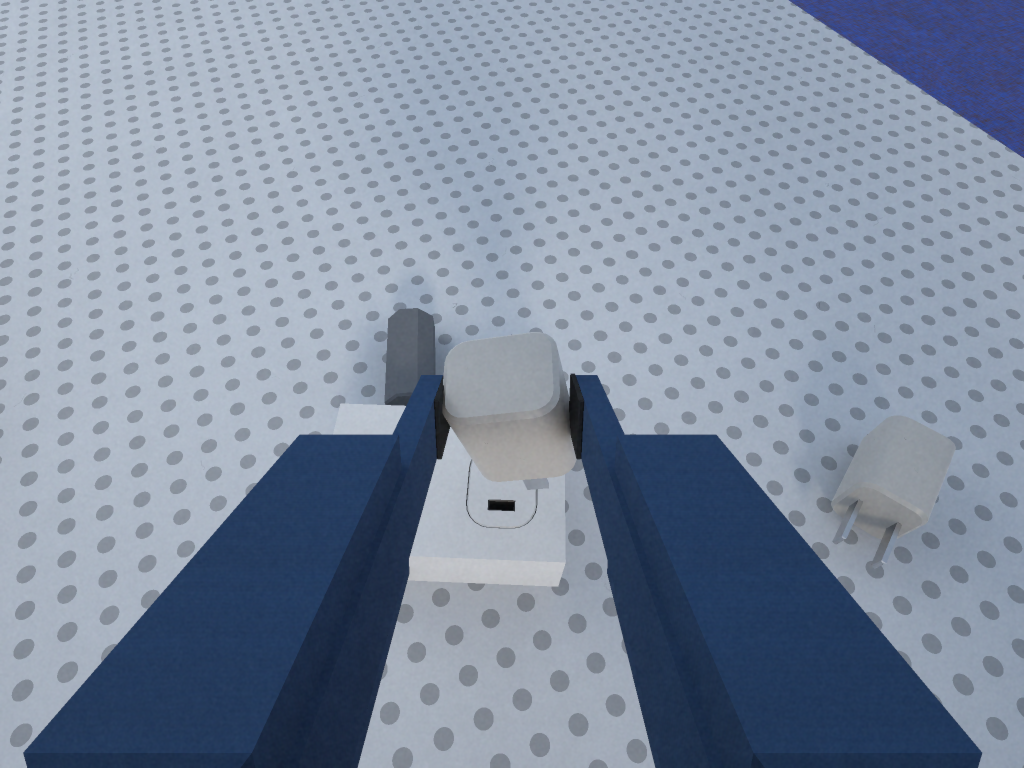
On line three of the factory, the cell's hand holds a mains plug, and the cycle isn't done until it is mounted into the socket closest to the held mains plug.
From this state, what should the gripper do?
Tilt the mains plug's top 12 degrees right, pivoting on its tip. Turn it 2 degrees clockwise, as seen from its top. Shift the mains plug 10.5 mm left and 1.3 mm closer to the camera. Then guide it straight in.
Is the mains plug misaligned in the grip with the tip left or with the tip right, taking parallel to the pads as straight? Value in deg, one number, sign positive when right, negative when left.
12
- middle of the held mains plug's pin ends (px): (537, 466)
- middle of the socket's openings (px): (502, 485)
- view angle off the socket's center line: 23 degrees
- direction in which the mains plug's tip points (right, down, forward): [0.21, 0.51, 0.83]
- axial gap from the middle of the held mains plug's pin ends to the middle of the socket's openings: 12.3 mm
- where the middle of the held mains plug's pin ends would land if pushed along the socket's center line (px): (536, 483)
